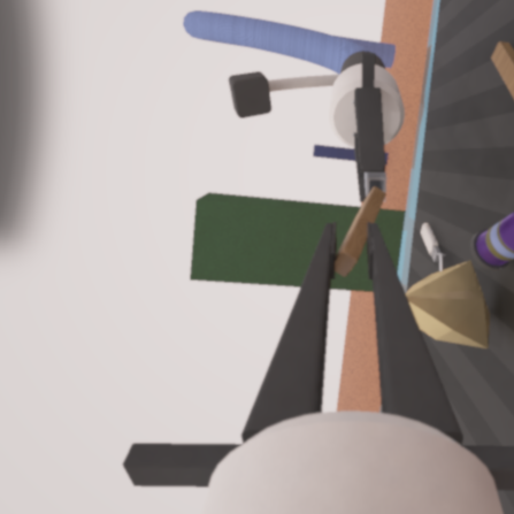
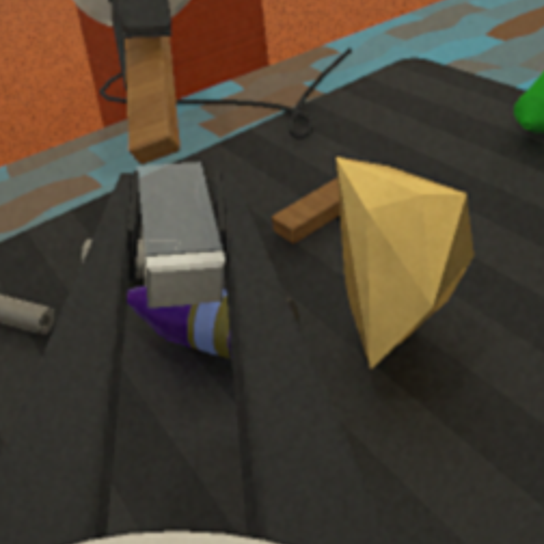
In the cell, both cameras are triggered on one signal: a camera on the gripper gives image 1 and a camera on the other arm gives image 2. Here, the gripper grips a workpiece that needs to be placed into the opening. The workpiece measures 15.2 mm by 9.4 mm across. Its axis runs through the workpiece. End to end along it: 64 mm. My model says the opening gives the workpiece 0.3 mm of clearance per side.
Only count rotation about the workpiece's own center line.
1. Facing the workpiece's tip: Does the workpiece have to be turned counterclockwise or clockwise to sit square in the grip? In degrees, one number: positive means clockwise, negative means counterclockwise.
27

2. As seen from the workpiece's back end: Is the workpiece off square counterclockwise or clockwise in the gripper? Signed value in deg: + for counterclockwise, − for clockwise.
-27
